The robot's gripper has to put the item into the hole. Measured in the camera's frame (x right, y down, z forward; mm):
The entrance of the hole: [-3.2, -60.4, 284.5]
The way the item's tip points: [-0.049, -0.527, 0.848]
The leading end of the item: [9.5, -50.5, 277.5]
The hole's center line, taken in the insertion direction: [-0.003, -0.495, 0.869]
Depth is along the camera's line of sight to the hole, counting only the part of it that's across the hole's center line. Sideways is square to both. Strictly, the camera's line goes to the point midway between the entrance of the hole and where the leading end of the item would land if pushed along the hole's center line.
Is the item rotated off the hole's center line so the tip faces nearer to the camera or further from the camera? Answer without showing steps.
nearer
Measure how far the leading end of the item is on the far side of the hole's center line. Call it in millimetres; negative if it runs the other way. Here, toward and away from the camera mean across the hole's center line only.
6
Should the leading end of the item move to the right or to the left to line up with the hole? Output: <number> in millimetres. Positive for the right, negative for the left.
-12
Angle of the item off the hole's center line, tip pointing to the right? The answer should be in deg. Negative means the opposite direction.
-3
